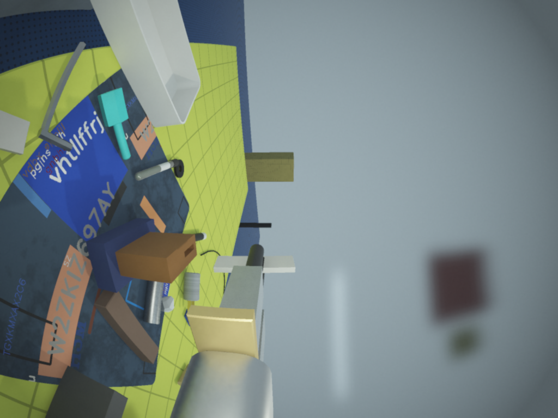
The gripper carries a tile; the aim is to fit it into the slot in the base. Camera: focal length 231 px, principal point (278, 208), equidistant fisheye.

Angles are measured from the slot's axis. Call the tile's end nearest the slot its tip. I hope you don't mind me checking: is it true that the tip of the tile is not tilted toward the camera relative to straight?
No
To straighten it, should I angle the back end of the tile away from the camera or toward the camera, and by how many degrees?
Toward the camera, 5 degrees
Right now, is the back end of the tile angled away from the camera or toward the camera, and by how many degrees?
Away from the camera, 5 degrees
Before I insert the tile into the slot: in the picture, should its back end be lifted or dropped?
Dropped
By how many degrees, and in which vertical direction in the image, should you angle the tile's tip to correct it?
2° up
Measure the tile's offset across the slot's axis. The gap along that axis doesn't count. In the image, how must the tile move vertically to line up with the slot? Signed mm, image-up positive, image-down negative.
+10.4 mm
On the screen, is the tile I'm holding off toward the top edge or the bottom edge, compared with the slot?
bottom
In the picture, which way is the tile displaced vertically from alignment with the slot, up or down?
Down
